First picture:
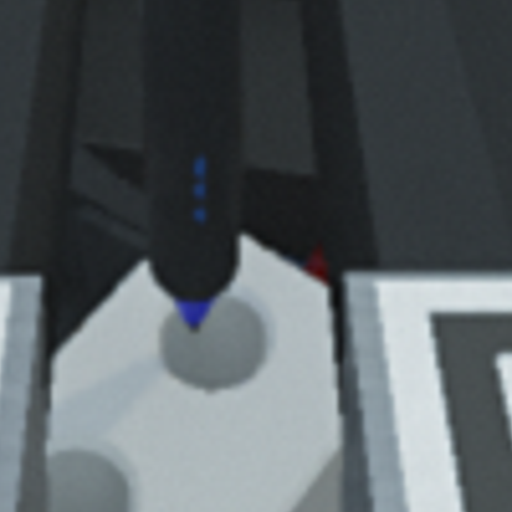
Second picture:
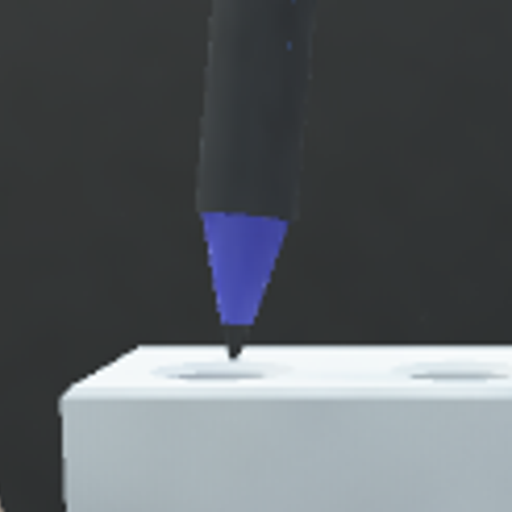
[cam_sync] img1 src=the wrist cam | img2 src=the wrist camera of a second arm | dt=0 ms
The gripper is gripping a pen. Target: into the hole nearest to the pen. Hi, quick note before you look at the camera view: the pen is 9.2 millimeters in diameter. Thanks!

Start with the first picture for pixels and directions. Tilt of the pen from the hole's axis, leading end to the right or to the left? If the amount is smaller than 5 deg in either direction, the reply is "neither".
neither
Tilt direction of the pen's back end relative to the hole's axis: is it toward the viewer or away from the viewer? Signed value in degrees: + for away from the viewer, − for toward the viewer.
-8
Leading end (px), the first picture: [194, 328]
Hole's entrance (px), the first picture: [212, 334]
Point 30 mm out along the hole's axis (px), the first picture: [205, 128]
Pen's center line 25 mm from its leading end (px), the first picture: [193, 189]
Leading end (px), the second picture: [233, 359]
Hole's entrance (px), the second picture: [222, 370]
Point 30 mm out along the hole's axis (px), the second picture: [212, 37]
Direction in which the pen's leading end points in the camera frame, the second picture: [-0.10, 0.99, 0.07]
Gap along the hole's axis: 1 mm
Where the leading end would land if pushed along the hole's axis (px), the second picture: [233, 372]
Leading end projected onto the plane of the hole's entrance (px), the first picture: [194, 335]
